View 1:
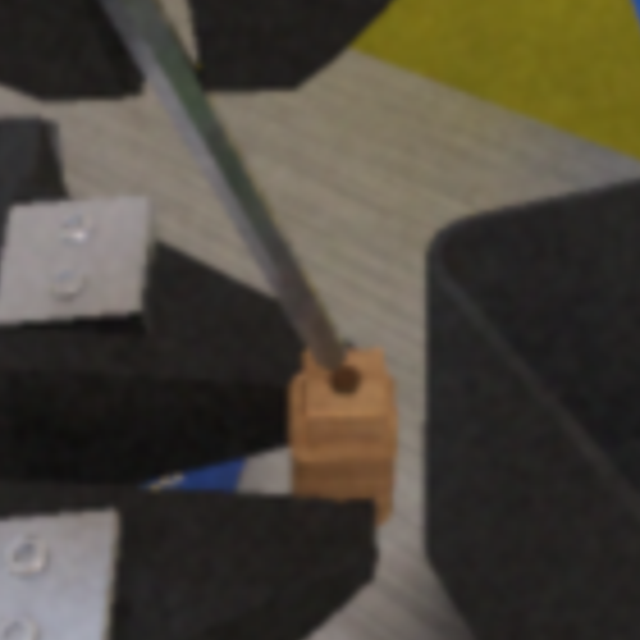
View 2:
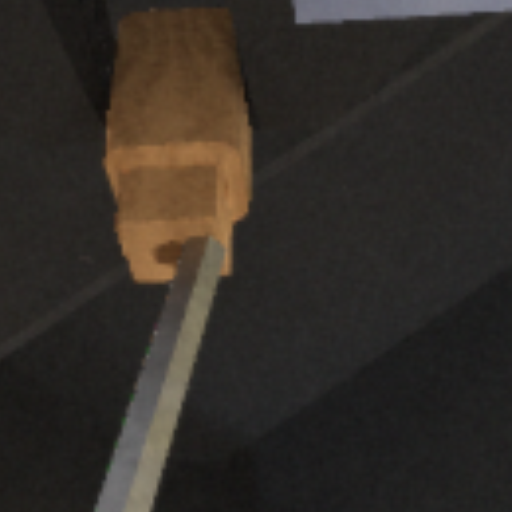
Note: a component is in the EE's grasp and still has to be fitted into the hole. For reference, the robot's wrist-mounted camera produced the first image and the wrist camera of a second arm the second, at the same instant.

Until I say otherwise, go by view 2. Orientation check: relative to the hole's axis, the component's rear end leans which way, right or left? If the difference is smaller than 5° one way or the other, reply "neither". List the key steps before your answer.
Tip at (204, 249)
20 mm back along its center line: (142, 446)
If it were straight, that would be at (194, 482)
The difference has a component of 53.7 px left
At about 14.33 px/mm, that's 53.7 / 14.33 = 3.7 mm
Its rear end leans asin(3.7 / 20) = 11° that way, so its tip points right
Answer: Left
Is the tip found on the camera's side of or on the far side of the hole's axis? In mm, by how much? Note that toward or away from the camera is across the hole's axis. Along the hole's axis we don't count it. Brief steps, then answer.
View 2: tip at (204, 249), hole at (174, 254)
View 1: tip at (332, 356), hole at (344, 380)
Let g be the gap along the axis, d the offset away from view 2's camera, and s the offset to the right in view 2
s ≈ 2.4 mm
In view 2 it looks -0.5 mm out along the axis: 0.84 g + 0.54 d - 0.01 s = -0.5
In view 1 it looks -1.4 mm across the axis (right is positive): 0.99 d + 0.13 s = -1.4
Solving: g = 0.5 mm, d = -1.7 mm
Answer: Camera's side, 1.7 mm
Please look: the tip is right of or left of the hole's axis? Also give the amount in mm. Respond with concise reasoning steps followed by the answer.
Tip at (204, 249), hole at (174, 254)
Gap along the axis ≈ 0.6 mm
Pushed straight in, it lands at (204, 243)
Its miss has a component of 29.6 px right
Scale that way ≈ 12.19 px/mm
Offset = 29.6 / 12.19 = 2.4 mm
Answer: Right, 2.4 mm
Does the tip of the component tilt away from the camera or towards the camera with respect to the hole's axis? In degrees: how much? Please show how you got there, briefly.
If it were straight, the component would be seen about 57° from end-on
It's seen about 45° from end-on
Its rear end leans 57 - 45 = 12° towards the camera, so its tip points away from the camera
Answer: Away, 12°
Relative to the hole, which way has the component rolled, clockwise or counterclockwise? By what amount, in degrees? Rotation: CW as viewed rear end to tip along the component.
Unclear from this view: probably between 31° clockwise and 1° clockwise. A closer look or another angle would help.
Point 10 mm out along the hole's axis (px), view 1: (346, 327)
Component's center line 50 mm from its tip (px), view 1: (194, 112)
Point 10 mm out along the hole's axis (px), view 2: (168, 362)
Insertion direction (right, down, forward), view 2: [-0.10, -0.75, 0.66]
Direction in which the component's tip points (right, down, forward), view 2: [0.05, -0.57, 0.82]
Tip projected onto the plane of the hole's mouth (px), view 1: (332, 359)
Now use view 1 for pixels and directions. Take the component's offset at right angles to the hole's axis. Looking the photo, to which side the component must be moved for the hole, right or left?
Right
